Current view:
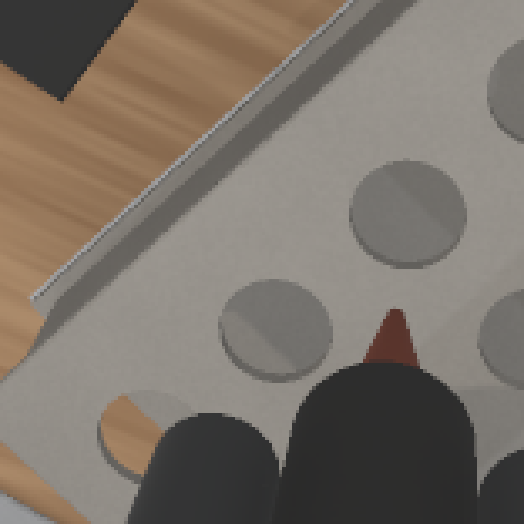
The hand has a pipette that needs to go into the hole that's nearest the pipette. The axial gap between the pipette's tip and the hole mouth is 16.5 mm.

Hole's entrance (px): (407, 215)
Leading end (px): (395, 316)
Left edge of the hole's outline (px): (349, 209)
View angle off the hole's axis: 21°
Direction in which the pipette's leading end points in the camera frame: [0.00, -0.11, 0.99]
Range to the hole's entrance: 21.3 cm
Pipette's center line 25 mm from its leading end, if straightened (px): (385, 421)
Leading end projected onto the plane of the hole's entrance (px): (401, 260)
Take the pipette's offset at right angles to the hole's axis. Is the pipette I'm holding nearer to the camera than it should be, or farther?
It's farther than it should be.
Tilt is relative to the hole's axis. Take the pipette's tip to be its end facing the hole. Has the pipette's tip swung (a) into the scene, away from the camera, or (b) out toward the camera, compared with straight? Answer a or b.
a
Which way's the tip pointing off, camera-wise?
Away from the camera.
